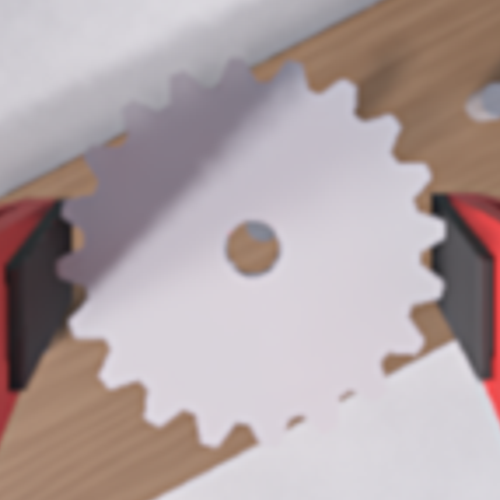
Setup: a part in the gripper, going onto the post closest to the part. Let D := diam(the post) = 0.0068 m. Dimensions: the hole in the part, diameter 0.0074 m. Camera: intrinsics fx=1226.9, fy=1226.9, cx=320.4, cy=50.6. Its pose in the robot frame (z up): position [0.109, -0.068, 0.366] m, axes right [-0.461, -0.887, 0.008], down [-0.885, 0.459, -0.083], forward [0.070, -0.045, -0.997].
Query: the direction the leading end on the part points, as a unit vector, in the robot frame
[-0.02, 0.07, -1.00]
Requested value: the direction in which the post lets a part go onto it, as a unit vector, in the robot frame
[0.00, 0.00, -1.00]
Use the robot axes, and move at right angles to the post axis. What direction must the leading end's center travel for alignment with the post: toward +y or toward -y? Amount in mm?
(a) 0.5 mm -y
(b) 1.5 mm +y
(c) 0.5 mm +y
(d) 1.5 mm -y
b
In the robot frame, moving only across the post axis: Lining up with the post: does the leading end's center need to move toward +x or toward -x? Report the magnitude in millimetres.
-x, 0.1 mm
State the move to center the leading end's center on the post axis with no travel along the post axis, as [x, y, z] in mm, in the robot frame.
[-0.1, 1.5, 0.0]
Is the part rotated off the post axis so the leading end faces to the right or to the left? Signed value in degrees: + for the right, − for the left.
-3
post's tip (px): (263,223)
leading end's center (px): (253,246)
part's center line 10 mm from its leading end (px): (253,248)
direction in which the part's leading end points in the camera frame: [-0.06, 0.13, 0.99]
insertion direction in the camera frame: [-0.01, 0.08, 1.00]
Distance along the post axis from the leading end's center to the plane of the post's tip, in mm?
Hard to tell when looking along the axis: roughly 62 to 87 mm. A look from the side would settle it.
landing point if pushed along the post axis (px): (269,219)
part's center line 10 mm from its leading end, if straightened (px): (249,252)
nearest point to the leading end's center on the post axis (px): (244,252)
